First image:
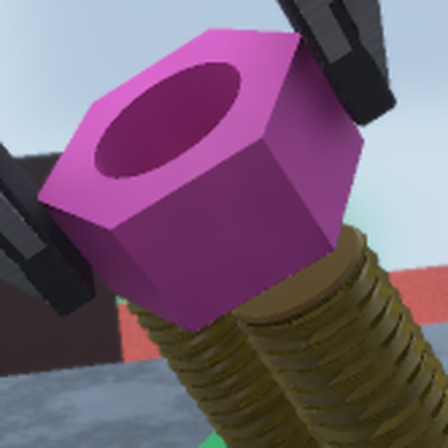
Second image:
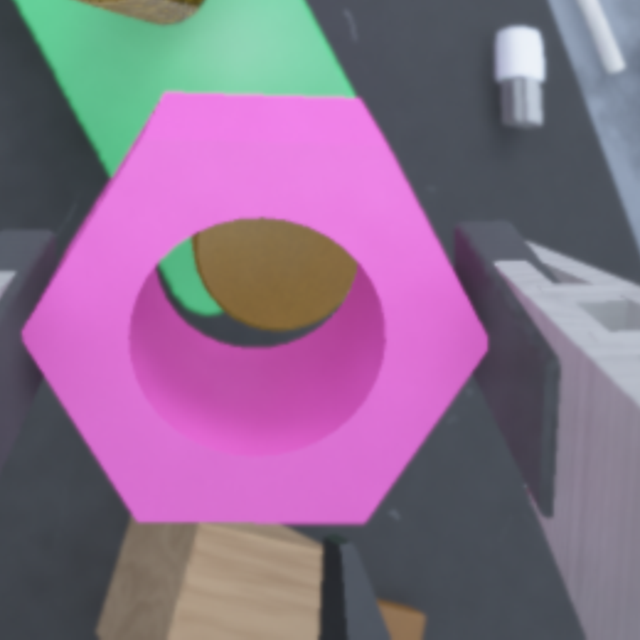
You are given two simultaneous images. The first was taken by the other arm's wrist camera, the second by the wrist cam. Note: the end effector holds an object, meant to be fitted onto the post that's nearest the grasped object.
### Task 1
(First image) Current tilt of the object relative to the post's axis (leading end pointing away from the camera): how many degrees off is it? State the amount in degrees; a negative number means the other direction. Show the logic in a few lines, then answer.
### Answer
Leading end at [236, 219]
20 mm back along its center line: [167, 120]
If it were straight, that would be at [166, 111]
The difference has a component of 6.1 px nearer to the camera
At about 1.95 px/mm, that's 6.1 / 1.95 = 3.1 mm
Its tail end leans asin(3.1 / 20) = 9° that way, so its leading end points further from the camera
So: +9

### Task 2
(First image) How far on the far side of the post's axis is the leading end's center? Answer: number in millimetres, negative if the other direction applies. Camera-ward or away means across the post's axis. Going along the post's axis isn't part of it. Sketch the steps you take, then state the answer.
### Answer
The first image: leading end at [236, 219], post at [293, 267]
The second image: leading end at [256, 253], post at [280, 245]
Let g be the gap along the axis, d the offset away from the first image's camera, and s the offset to the right in the first image
s ≈ -3.3 mm
In the first image it looks 10.6 mm out along the axis: 0.89 g + 0.46 d + 0.01 s = 10.6
In the second image it looks 0.3 mm out along the axis: 0.23 g - 0.96 d + 0.13 s = 0.3
Solving: g = 11.0 mm, d = 1.9 mm
So: +1.9

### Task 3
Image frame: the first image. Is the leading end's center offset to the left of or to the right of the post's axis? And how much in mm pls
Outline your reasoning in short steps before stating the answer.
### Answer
Leading end at [236, 219], post at [293, 267]
Gap along the axis ≈ 10.9 mm
Pushed straight on, it lands at [272, 274]
Its miss has a component of 21.3 px to the left
Scale that way ≈ 6.55 px/mm
Offset = 21.3 / 6.55 = 3.3 mm
So: left, 3.3 mm

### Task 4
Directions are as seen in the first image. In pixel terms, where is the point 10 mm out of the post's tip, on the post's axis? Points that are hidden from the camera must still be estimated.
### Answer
[260, 216]

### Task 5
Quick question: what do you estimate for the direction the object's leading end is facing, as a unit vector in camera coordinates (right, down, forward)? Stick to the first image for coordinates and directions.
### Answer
[0.52, 0.71, 0.47]

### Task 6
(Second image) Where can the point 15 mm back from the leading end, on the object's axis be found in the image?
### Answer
[257, 313]

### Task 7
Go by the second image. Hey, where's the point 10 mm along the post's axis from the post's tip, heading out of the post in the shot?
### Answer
[285, 264]

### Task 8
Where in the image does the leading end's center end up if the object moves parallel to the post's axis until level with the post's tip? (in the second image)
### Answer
[254, 233]
